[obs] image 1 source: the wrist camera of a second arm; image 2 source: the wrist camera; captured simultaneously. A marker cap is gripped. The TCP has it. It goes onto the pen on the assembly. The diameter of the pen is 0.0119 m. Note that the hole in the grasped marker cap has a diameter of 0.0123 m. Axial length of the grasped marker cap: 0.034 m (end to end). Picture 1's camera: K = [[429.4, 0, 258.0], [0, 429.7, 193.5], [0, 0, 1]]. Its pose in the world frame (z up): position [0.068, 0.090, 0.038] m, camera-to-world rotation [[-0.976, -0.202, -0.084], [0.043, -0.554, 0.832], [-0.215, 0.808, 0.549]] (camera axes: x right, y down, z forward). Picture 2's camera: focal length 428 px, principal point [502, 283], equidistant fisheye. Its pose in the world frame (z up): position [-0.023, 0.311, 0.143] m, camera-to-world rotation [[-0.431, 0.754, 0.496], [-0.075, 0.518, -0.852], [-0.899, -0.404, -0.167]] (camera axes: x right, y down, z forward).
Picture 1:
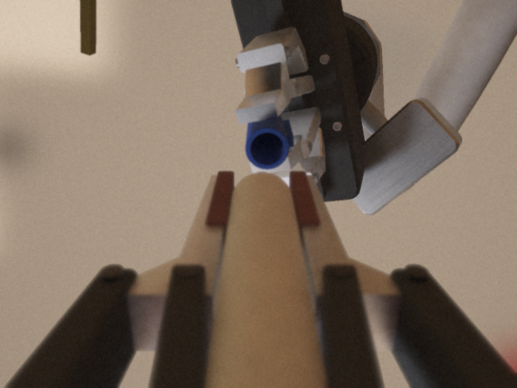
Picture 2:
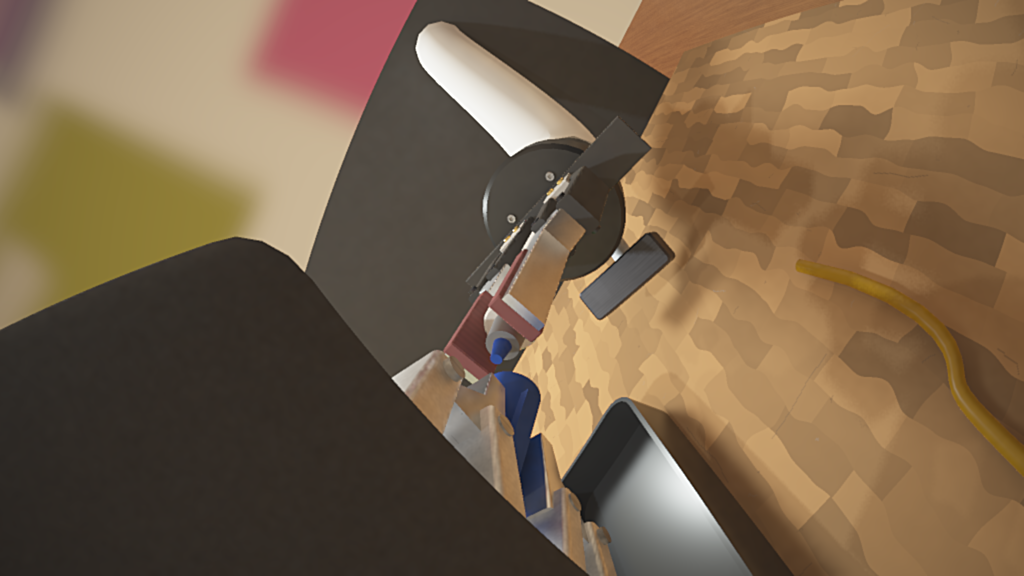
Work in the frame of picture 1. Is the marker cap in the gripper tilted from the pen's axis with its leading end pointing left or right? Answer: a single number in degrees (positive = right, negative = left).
0

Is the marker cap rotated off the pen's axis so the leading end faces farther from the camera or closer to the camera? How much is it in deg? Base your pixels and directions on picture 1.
0°

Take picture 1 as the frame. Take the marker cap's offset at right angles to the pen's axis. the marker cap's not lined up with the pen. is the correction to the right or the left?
to the left

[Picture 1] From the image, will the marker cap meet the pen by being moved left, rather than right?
Yes

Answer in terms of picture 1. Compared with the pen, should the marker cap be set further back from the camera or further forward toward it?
Further back

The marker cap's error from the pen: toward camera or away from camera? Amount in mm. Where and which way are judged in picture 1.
Toward camera, 8 mm.
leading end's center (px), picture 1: [267, 149]
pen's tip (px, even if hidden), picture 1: [261, 179]
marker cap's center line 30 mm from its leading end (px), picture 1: [265, 128]
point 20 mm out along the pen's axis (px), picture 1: [261, 161]
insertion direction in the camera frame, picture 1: [0.00, 0.39, -0.92]
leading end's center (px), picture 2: [512, 393]
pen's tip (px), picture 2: [496, 359]
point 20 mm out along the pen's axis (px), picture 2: [476, 403]
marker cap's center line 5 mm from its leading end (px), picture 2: [508, 405]
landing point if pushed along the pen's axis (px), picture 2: [520, 372]
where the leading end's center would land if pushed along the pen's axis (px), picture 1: [267, 157]
